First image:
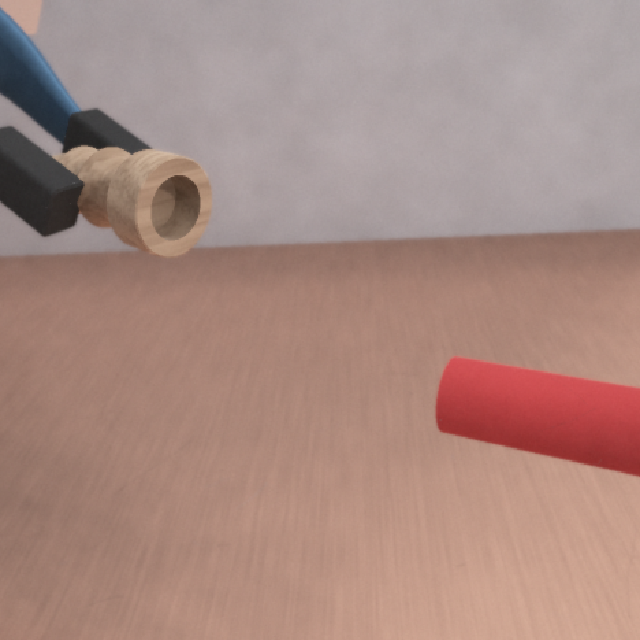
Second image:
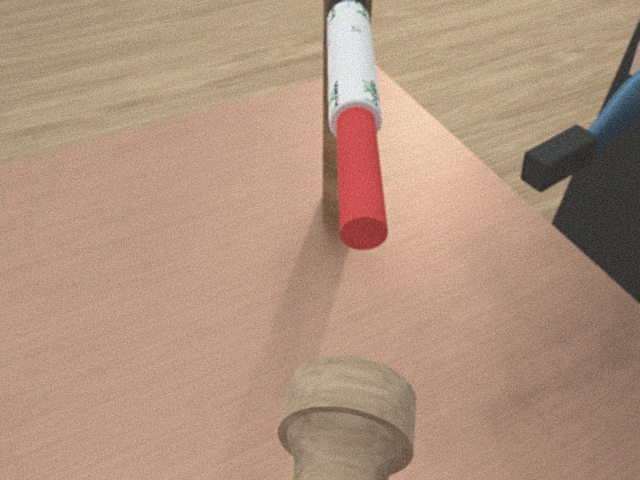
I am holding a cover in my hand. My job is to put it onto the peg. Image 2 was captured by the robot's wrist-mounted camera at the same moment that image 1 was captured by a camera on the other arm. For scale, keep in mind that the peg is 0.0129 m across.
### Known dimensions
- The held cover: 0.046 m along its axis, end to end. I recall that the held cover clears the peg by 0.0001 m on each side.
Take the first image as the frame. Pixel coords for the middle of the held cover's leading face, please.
x=176, y=208

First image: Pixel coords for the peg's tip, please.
x=449, y=394

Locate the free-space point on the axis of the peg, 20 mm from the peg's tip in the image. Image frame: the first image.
x=343, y=373

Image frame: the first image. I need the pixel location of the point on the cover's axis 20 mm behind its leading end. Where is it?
x=113, y=189

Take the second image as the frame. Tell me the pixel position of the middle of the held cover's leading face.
x=352, y=393

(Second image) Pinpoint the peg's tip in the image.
x=364, y=234

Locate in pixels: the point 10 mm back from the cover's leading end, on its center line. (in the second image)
x=343, y=451

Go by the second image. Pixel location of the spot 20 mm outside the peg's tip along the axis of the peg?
x=368, y=293

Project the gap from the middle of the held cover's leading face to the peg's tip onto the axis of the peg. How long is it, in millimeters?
60 mm

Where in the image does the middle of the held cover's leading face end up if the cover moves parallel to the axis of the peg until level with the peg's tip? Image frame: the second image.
x=342, y=158

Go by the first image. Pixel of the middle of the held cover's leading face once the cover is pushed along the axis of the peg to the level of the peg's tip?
x=466, y=234

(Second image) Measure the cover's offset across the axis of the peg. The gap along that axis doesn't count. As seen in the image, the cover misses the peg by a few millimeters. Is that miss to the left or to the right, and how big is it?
To the left, 4 mm

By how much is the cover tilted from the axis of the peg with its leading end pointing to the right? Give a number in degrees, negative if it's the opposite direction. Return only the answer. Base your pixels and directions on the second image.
+9

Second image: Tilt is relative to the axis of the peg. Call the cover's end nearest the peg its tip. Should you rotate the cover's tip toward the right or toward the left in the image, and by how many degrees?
Toward the left, 9°

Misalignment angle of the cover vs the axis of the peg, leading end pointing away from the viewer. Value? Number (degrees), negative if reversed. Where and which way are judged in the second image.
+6

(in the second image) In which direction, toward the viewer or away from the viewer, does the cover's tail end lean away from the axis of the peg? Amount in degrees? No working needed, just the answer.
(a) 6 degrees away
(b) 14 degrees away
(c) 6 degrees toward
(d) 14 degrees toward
c

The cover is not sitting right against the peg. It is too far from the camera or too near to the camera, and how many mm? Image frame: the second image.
Too near to the camera, by 26 mm.

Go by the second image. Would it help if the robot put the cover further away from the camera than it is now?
Yes

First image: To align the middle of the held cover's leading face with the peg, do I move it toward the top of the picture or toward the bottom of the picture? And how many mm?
26 mm down

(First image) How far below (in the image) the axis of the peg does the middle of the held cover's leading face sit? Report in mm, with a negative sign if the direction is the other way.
-26
